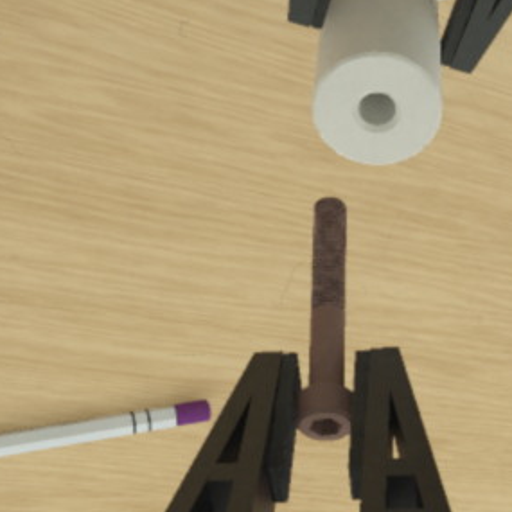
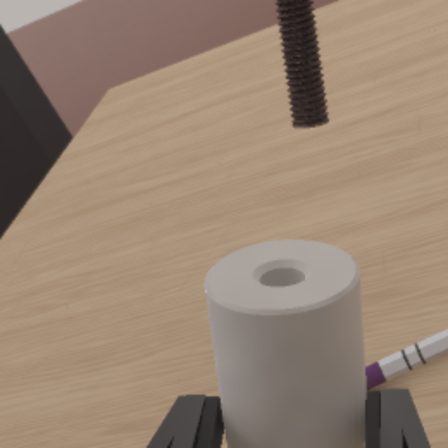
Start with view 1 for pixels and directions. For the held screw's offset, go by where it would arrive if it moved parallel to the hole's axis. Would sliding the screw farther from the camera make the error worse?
Yes
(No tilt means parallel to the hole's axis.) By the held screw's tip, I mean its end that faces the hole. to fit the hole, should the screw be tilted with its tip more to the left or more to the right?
right
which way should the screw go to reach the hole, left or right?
right
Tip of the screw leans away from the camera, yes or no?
No
